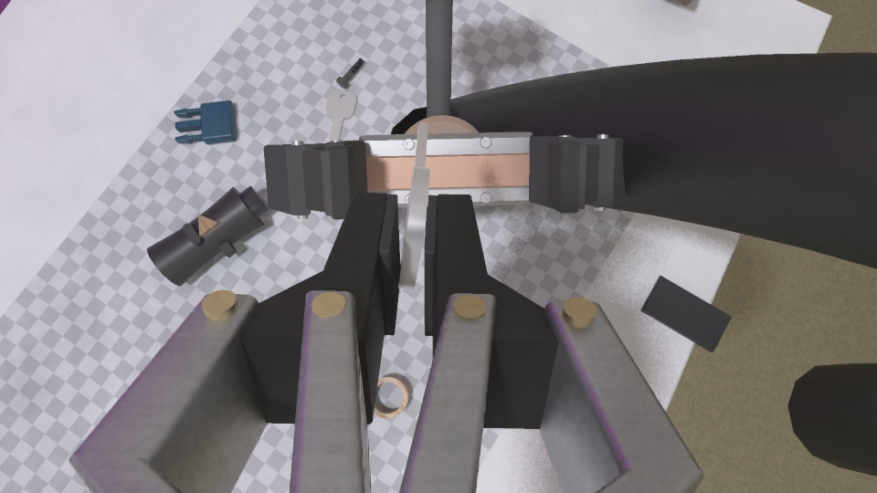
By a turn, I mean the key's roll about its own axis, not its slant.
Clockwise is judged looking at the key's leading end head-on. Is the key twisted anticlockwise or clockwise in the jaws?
anticlockwise
